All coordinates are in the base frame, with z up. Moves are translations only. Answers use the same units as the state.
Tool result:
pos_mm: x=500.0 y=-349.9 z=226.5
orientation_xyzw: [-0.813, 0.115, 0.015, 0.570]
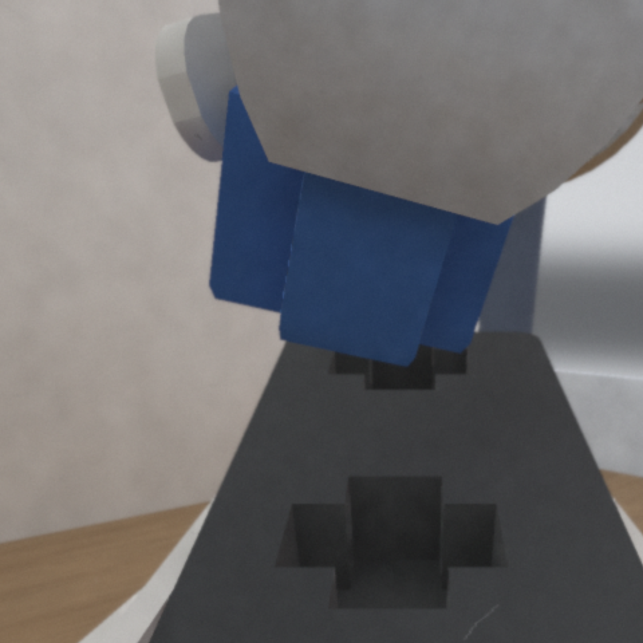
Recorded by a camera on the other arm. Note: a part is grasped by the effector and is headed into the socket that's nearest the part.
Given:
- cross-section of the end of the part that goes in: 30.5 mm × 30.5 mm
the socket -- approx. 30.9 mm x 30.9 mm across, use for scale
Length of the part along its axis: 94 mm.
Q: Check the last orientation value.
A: [-0.813, 0.115, 0.015, 0.570]
